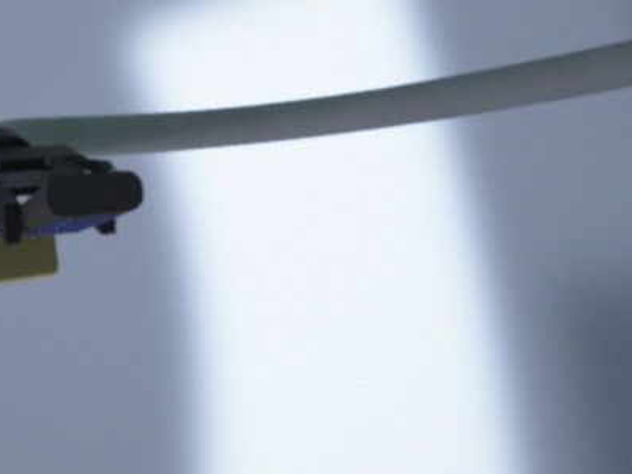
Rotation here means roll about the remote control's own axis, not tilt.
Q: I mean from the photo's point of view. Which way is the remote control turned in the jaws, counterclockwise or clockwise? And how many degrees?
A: 0.0°
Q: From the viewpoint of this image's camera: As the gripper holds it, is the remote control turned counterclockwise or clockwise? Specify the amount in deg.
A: 0.0°
